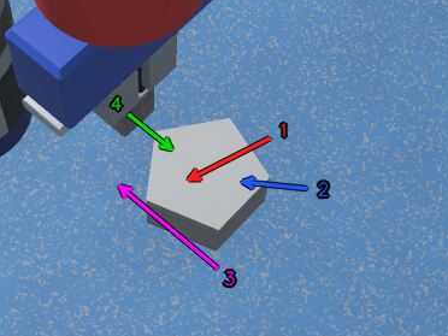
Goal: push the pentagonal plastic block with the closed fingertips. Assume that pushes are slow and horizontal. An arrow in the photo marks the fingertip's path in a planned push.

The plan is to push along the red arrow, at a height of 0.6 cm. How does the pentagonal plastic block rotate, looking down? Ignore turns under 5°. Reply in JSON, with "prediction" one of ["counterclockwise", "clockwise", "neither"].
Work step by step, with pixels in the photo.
The push goes from (269, 138) to (189, 179).
In the photo, it goes mostly left.
The center of mass is at (203, 182). Projected to the push's height, it's at (202, 188).
The push's line passes above the center of mass.
Pushing left, above the center of mass, turns it counterclockwise.
Answer: {"prediction": "counterclockwise"}
